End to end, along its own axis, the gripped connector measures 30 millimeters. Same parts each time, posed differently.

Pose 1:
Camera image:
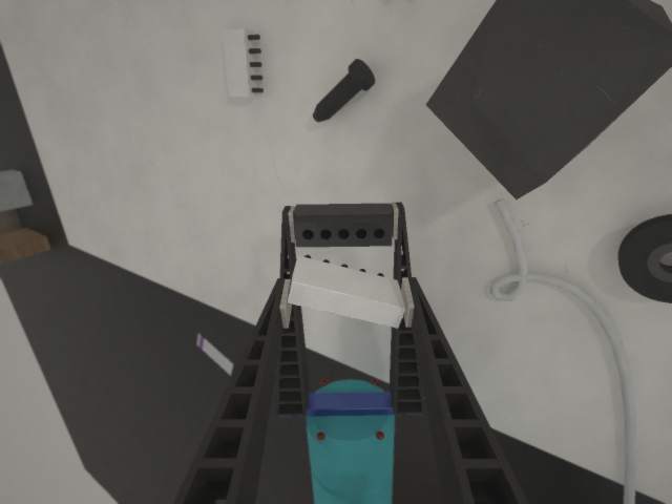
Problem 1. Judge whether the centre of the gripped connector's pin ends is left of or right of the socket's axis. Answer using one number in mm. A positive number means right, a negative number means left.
0
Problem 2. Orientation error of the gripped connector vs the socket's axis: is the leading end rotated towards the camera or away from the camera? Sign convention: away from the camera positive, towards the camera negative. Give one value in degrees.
0
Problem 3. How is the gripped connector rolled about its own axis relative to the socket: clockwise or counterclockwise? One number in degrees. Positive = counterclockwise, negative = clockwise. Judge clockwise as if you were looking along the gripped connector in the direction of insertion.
-17
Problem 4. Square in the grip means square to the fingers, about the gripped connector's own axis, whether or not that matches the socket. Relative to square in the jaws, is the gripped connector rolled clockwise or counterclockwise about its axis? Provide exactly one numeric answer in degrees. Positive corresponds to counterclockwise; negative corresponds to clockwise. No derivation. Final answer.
-17
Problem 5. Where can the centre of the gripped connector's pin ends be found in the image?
(344, 267)
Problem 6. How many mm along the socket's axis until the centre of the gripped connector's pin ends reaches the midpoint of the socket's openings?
15 mm

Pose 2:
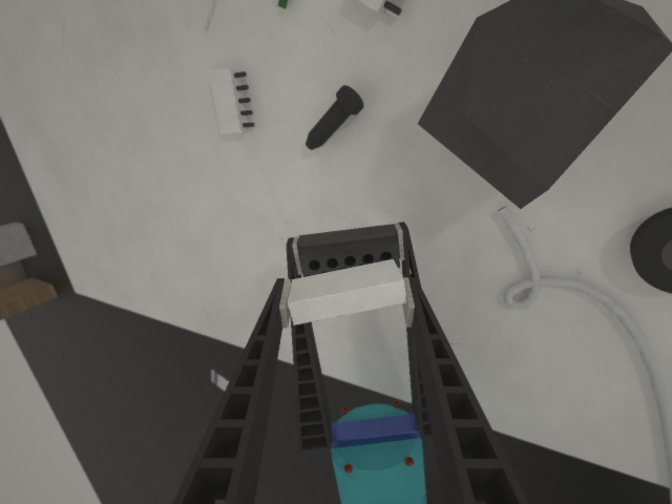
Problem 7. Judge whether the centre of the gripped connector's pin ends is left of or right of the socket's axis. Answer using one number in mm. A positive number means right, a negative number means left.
-3
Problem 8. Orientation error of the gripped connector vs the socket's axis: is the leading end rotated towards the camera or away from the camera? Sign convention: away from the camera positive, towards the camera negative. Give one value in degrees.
+3
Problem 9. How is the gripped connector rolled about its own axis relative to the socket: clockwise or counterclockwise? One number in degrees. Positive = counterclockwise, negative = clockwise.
+5
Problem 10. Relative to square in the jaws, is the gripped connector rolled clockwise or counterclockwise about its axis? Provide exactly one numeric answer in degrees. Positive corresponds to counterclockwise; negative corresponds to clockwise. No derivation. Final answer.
+11
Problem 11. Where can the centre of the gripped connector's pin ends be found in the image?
(343, 270)
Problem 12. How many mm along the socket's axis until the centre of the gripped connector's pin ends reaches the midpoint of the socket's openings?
9 mm

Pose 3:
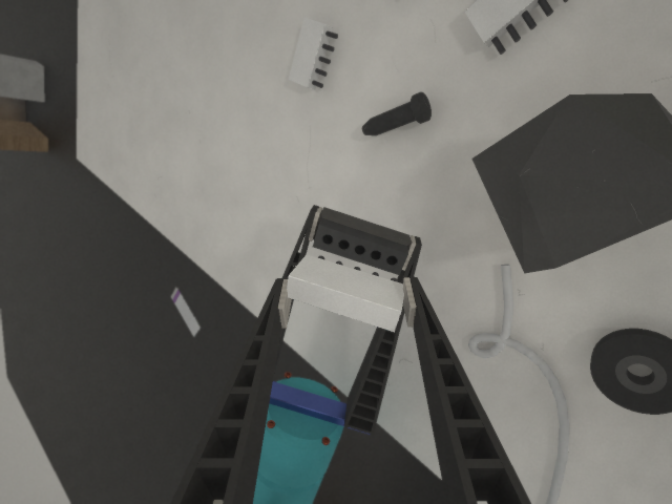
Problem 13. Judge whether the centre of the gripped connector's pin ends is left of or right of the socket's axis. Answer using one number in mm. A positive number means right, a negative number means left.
0
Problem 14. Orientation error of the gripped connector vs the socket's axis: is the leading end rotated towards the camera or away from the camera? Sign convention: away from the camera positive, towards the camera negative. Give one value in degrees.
+1
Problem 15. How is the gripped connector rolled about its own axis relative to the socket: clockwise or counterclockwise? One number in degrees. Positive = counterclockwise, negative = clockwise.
+5
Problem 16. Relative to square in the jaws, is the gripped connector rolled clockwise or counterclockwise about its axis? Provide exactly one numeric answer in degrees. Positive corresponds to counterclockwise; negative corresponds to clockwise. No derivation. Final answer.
-14
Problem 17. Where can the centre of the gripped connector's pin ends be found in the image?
(357, 269)
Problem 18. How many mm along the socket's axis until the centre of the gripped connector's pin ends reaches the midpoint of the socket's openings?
20 mm

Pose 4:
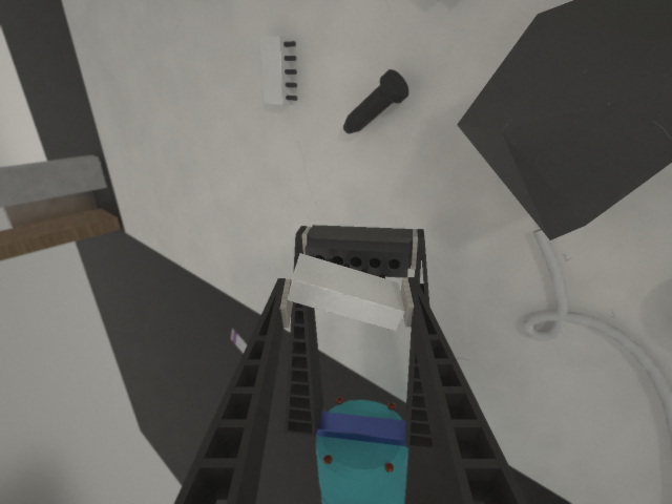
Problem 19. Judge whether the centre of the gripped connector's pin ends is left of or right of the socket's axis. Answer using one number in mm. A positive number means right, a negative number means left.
-4
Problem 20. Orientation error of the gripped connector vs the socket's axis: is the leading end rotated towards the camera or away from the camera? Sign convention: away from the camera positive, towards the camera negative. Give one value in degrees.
+2
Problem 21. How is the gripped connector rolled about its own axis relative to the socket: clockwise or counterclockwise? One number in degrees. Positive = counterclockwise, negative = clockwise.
-20
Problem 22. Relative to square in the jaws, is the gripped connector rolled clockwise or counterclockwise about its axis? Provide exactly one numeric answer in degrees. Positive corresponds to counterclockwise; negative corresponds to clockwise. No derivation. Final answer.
-20
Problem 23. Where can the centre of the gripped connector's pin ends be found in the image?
(346, 266)
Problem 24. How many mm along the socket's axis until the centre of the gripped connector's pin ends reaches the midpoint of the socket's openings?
3 mm

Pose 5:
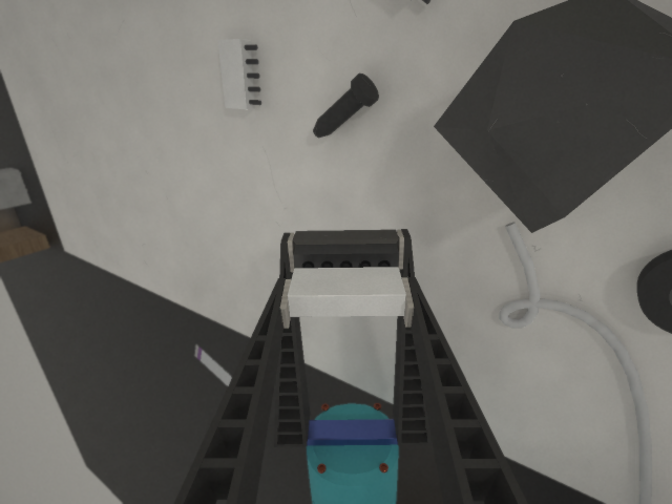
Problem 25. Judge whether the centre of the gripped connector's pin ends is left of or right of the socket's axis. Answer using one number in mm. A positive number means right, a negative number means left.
0
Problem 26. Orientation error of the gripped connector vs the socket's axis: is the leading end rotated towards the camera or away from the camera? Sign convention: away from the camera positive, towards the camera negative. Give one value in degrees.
0
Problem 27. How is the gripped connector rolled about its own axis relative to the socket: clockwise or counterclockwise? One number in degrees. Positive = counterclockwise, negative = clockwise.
0
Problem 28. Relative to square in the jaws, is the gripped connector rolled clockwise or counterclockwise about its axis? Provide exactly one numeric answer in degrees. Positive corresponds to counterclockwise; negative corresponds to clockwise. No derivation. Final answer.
0
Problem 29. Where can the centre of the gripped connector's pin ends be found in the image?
(346, 266)
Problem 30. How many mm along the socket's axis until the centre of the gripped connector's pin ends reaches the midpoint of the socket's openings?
0 mm
